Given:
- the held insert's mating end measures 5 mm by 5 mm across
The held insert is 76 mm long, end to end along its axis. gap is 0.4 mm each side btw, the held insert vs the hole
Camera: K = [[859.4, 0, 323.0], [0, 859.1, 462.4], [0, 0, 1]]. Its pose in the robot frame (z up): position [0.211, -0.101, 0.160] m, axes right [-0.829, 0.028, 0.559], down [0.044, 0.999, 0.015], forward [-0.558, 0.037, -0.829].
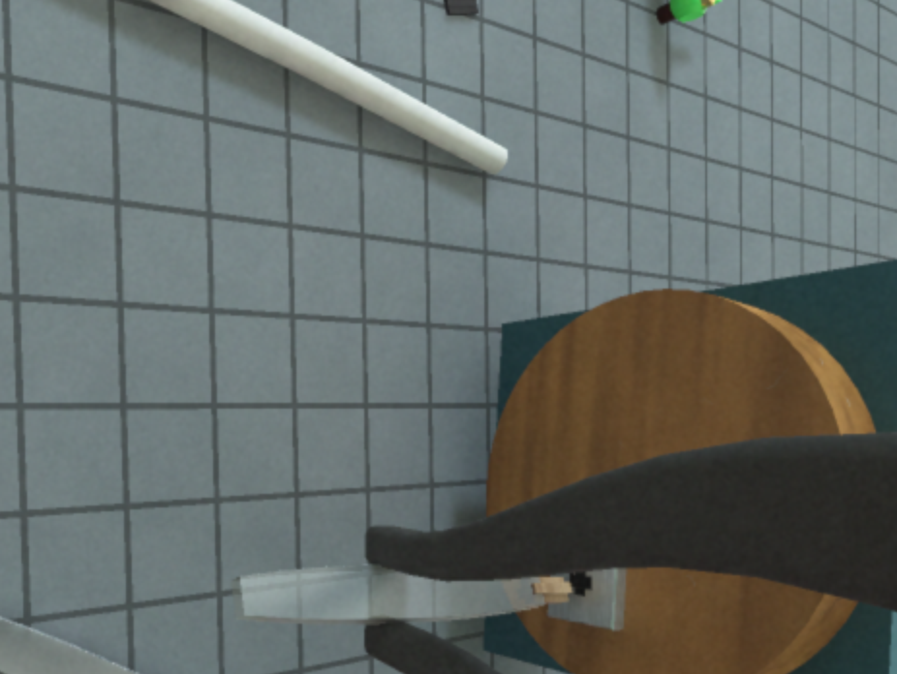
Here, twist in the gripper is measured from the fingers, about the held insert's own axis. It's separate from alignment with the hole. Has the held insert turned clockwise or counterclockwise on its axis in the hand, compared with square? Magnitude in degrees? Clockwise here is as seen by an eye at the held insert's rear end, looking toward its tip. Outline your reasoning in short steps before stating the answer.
Across its tip, its midline runs from [559, 578] to [565, 602]
Square in the fingers, that would run from [563, 578] to [561, 602]
So it's rolled about 21° counterclockwise
Answer: 21° counterclockwise

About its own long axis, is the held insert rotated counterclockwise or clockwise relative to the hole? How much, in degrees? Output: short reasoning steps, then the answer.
Across its tip, its midline runs from [559, 578] to [565, 602]
Matched to the hole, that would run from [563, 578] to [561, 602]
So it's rolled about 22° counterclockwise
Answer: 22° counterclockwise

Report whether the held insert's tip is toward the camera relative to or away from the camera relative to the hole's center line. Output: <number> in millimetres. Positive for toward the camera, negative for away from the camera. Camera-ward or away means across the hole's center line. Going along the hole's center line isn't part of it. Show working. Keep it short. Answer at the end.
Tip at [562, 590], hole at [580, 581]
Gap along the axis ≈ 1.5 mm
Pushed straight in, it lands at [567, 590]
Its miss has a component of 13.6 px away from the camera
Scale that way ≈ 3.85 px/mm
Offset = 13.6 / 3.85 = 3.5 mm
Answer: -3.5

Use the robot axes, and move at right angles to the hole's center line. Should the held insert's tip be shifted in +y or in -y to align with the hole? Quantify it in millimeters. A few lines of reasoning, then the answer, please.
Move down in the image ≈ -1.7 mm, along [0.11, 0.98, 0.15]
Move away from the camera ≈ -3.5 mm, along [0.02, 0.15, -0.99]
y: -1.7 × 0.98 + -3.5 × 0.15 = -2.2 mm
Answer: 2.2 mm -y

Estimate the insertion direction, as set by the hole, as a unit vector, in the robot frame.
[-0.99, 0.11, 0.00]

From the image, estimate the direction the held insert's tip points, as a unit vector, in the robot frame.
[-0.99, 0.11, 0.01]

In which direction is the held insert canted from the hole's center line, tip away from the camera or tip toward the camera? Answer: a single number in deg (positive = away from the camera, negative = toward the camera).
-1

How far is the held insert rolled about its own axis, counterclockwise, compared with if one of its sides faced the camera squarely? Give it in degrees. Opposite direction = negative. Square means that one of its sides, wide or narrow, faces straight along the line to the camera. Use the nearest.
13

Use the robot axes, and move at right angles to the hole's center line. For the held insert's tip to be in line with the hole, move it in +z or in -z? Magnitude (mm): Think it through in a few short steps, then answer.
Move down in the image ≈ -1.7 mm, along [0.11, 0.98, 0.15]
Move away from the camera ≈ -3.5 mm, along [0.02, 0.15, -0.99]
z: -1.7 × 0.15 + -3.5 × -0.99 = 3.2 mm
Answer: 3.2 mm +z

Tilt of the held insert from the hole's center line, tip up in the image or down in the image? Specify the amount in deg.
0°

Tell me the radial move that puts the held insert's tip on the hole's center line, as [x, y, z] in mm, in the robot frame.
[-0.2, -2.2, 3.2]
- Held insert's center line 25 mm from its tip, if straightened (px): [474, 592]
